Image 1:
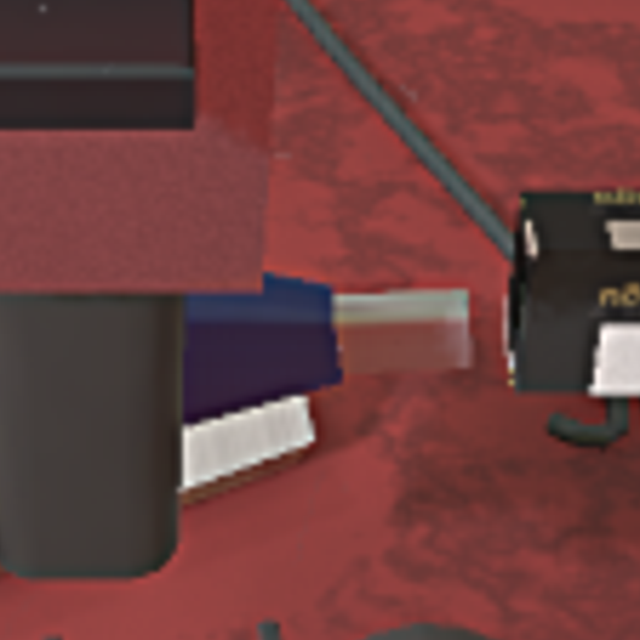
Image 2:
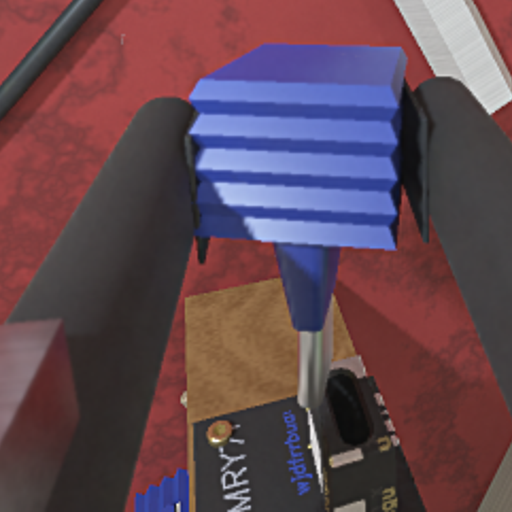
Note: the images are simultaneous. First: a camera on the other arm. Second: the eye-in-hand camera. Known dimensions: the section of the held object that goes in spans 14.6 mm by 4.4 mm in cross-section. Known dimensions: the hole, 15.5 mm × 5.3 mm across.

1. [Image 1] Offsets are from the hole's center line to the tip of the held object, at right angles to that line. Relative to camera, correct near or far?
Far
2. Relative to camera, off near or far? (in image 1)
Near
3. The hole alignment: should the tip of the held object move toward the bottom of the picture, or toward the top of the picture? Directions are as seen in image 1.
Up
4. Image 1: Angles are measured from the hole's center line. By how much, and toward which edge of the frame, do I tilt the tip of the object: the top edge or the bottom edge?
2° toward the bottom edge
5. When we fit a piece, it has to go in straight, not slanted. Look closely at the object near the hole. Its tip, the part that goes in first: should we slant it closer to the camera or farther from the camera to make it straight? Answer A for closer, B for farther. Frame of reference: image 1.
B
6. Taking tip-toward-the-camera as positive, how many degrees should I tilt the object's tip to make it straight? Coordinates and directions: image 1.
-8 degrees
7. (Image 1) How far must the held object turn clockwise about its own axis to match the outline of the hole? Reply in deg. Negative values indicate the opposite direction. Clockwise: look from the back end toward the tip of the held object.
-23
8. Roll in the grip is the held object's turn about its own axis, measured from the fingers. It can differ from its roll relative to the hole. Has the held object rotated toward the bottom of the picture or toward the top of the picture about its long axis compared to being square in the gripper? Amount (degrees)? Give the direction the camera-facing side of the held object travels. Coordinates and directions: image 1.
Down, 12 degrees
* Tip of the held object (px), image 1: (469, 329)
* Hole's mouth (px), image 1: (516, 293)
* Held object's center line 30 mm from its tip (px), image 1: (204, 340)
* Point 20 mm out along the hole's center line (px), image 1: (341, 293)
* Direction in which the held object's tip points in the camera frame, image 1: [1.00, -0.04, -0.06]
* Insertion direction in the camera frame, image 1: [1.00, -0.01, 0.08]
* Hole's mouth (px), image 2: (347, 404)
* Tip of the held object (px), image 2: (315, 380)
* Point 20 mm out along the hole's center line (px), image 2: (342, 310)
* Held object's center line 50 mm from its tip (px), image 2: (315, 108)
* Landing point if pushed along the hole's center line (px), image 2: (317, 407)
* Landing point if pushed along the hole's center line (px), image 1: (521, 329)
